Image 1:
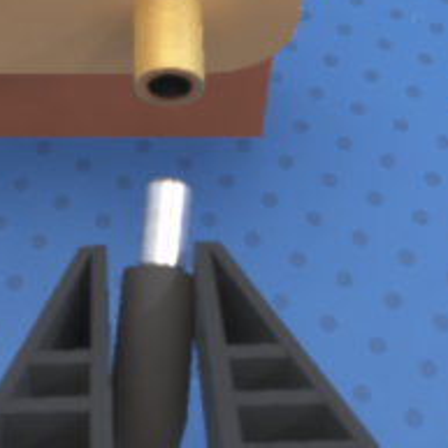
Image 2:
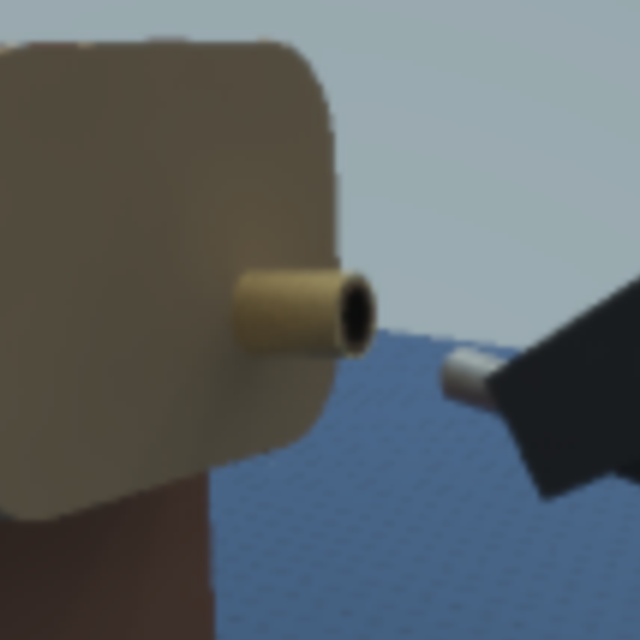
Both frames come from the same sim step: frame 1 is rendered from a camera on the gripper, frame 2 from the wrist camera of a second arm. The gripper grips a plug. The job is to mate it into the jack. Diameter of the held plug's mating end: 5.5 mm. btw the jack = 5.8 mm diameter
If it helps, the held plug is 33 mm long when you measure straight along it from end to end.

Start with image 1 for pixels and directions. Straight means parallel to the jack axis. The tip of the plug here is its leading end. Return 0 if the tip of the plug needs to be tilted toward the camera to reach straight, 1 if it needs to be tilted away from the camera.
1
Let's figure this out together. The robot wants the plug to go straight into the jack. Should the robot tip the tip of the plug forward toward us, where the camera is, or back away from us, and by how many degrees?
Back away from us, 12 degrees.
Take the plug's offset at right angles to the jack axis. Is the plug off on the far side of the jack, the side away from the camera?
Yes
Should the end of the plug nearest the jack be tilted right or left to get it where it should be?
left
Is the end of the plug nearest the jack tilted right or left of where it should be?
right
